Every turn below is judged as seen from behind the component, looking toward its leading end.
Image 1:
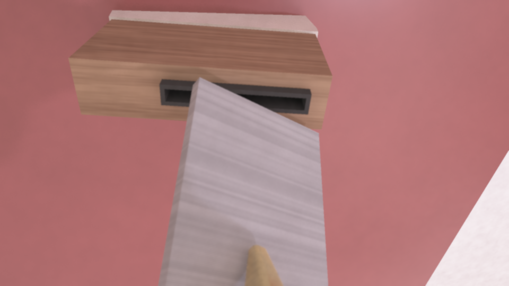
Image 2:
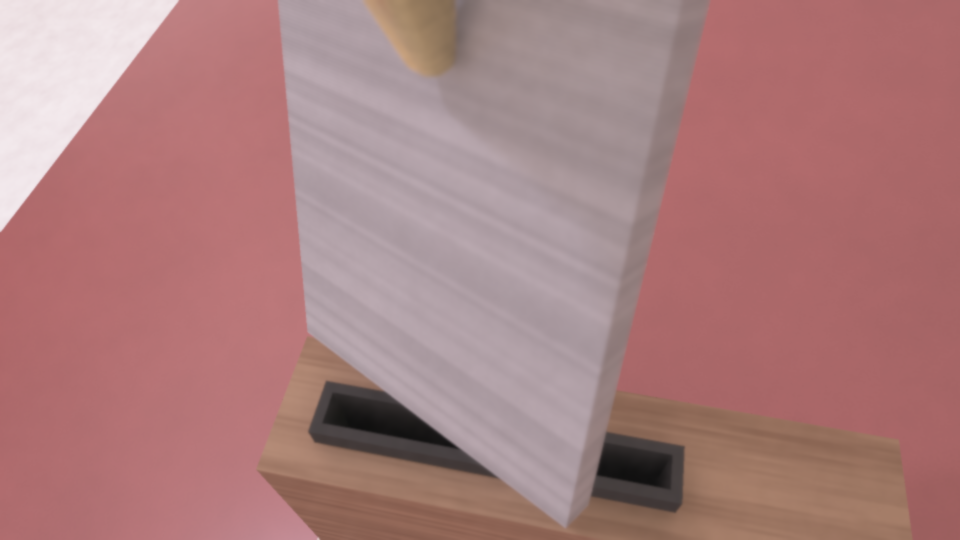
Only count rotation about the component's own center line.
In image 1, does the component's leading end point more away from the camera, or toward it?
away

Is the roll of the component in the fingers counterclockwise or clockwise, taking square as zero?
counterclockwise

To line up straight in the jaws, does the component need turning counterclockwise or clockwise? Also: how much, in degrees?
2 degrees clockwise
